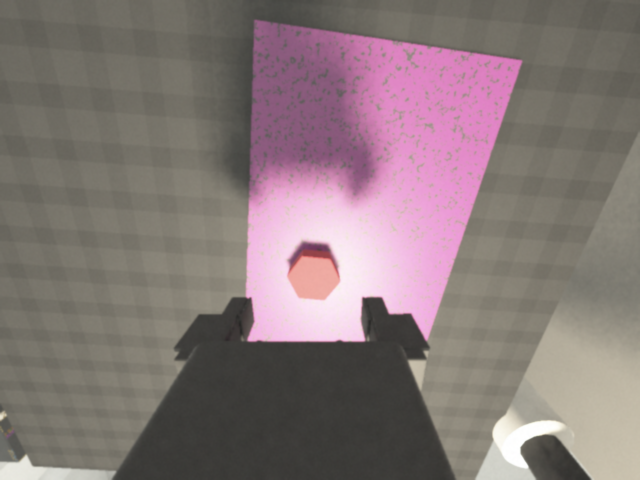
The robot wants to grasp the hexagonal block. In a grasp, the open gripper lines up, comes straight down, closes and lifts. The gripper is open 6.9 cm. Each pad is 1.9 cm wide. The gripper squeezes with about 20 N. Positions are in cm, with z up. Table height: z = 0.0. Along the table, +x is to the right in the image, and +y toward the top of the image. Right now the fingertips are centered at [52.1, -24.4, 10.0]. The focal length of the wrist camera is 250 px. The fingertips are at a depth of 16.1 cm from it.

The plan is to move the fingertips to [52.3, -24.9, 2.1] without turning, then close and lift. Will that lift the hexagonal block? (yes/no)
no

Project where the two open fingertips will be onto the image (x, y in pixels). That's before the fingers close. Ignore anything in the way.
[277, 263] and [350, 263]

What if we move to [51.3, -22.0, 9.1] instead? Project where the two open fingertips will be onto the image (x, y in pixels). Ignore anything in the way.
[241, 270] and [348, 269]

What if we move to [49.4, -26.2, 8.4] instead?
[224, 316] and [319, 316]

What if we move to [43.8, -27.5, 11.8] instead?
[118, 369] and [228, 368]
